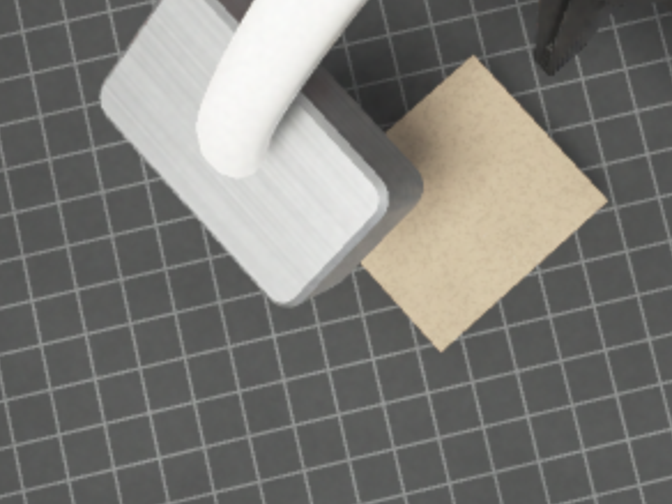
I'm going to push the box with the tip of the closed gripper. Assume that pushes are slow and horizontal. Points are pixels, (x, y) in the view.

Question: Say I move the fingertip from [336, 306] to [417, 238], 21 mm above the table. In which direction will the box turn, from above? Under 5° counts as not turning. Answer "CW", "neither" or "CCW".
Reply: neither
